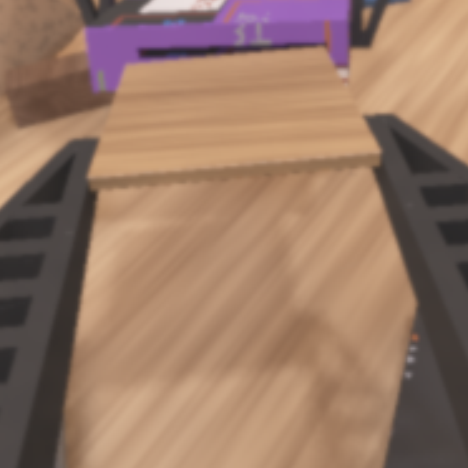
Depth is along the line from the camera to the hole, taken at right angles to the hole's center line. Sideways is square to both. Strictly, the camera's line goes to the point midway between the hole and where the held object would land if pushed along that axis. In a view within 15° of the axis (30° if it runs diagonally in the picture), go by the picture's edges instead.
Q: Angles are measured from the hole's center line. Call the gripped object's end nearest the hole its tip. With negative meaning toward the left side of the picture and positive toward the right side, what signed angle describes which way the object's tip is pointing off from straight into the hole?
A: -9°
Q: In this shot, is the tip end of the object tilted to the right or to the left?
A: It's tilted to the left.
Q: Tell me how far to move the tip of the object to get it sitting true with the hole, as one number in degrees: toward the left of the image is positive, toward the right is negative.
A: -9°
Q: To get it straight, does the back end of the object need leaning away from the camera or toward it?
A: Away from the camera
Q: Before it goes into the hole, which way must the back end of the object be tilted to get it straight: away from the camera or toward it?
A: The back end must be tilted 7° away from the camera.
